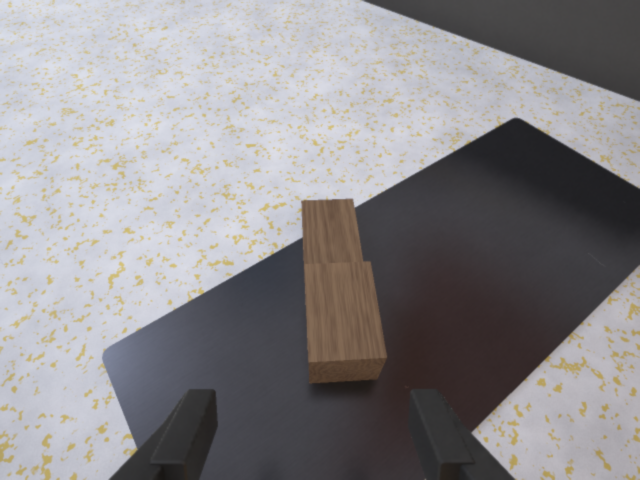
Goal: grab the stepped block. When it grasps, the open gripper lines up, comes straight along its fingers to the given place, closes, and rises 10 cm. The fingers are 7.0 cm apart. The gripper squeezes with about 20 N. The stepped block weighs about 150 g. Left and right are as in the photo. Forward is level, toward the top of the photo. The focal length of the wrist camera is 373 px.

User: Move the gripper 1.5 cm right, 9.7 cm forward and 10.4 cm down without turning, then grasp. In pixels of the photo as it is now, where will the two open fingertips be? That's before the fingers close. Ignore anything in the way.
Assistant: [287, 301] and [381, 301]

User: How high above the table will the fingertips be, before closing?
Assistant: 2.7 cm

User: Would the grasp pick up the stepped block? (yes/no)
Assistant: yes
